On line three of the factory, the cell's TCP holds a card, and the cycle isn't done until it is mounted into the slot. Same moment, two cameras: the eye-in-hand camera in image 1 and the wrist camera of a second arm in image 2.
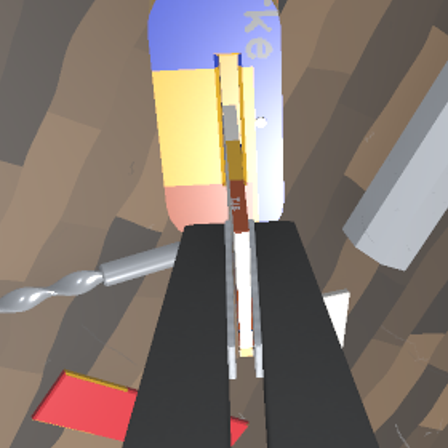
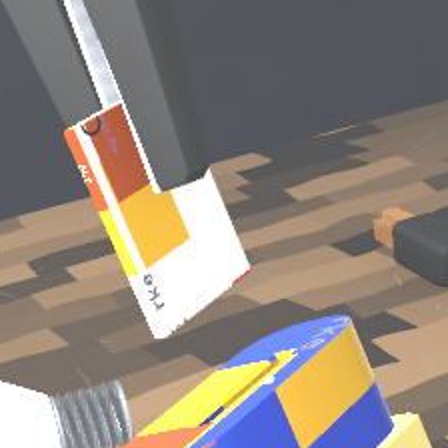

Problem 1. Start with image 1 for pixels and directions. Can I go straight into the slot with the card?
Yes. It's lined up and straight, so guide it straight in.
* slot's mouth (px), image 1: [231, 122]
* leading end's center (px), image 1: [232, 167]
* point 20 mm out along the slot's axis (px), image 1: [233, 189]
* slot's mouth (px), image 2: [242, 387]
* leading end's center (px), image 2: [205, 304]
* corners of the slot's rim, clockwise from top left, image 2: [190, 426], [275, 354], [291, 350], [207, 422]
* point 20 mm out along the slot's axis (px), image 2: [189, 267]
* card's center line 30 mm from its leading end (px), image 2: [124, 115]
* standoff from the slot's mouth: 14.0 mm
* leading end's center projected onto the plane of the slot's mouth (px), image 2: [242, 387]
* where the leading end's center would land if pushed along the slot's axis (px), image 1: [230, 122]
